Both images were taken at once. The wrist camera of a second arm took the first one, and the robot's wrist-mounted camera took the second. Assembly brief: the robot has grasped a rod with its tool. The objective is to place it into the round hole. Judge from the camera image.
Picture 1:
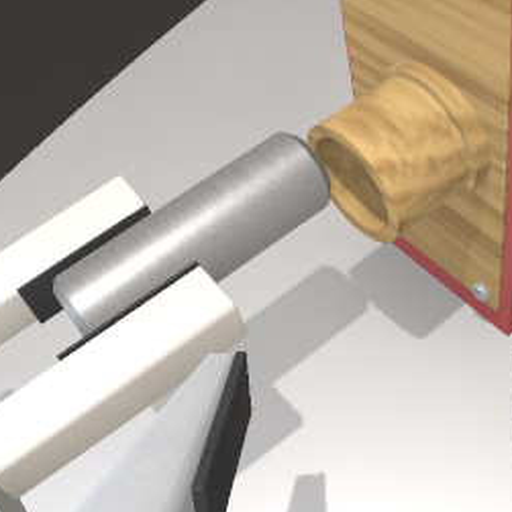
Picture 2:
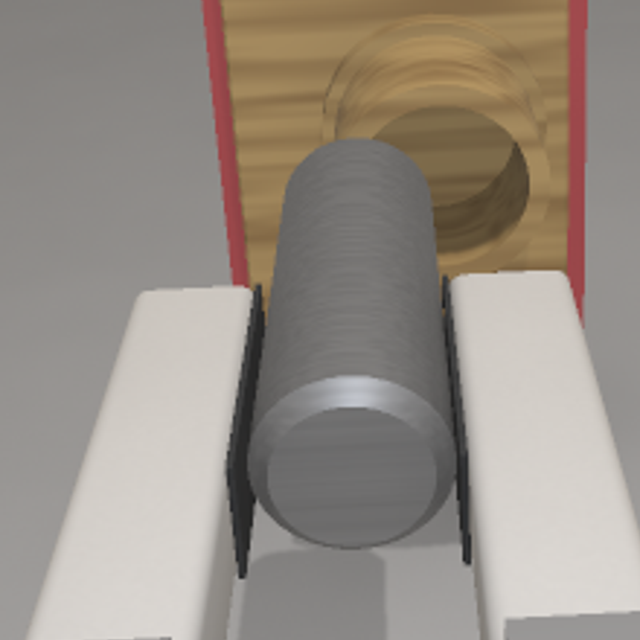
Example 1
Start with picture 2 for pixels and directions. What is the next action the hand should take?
Shift the rod 12 mm to the right. Then slide it straight in.
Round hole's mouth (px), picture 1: (350, 185)
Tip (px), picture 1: (308, 165)
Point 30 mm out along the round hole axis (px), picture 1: (238, 263)
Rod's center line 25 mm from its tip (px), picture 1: (217, 226)
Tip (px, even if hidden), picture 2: (357, 200)
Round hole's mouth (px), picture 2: (441, 188)
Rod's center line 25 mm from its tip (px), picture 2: (356, 288)
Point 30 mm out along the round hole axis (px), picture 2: (453, 294)
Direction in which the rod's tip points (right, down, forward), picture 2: [-0.04, -0.40, 0.92]
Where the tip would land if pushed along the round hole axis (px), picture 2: (357, 191)
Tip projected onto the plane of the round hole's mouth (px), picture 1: (317, 158)
